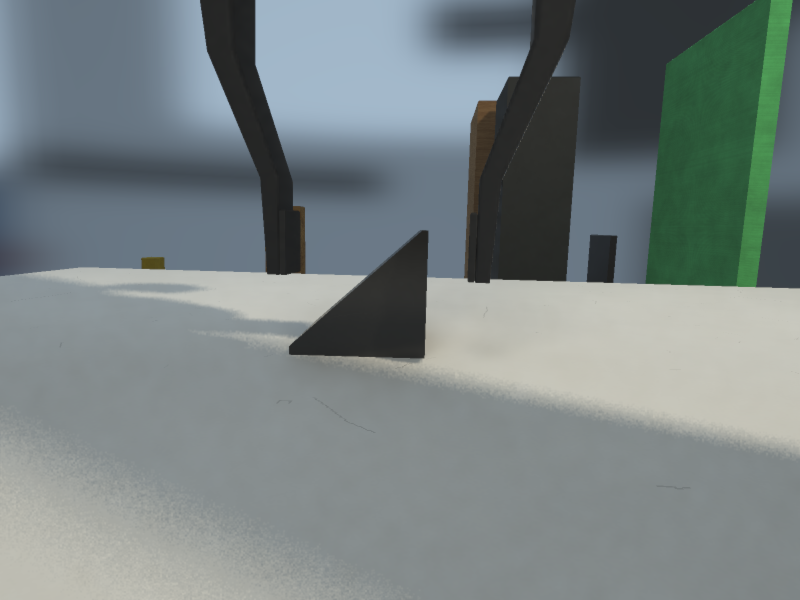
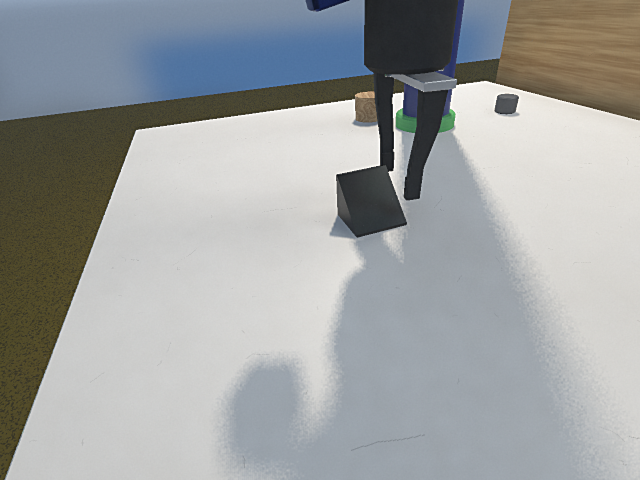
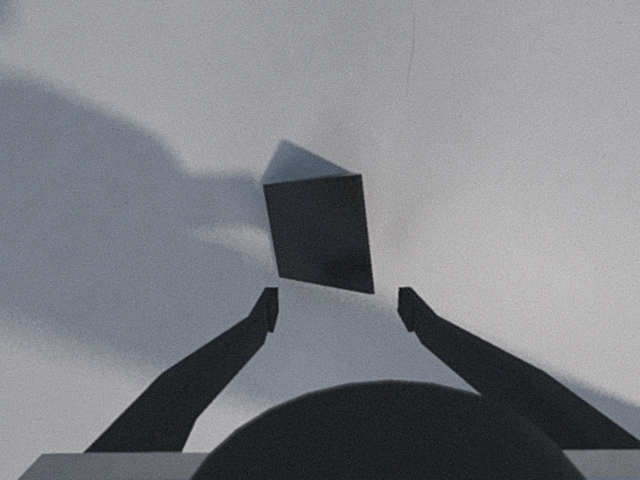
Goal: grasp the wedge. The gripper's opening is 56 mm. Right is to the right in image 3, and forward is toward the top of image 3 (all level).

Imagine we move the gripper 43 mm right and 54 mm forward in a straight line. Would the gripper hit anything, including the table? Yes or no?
Yes
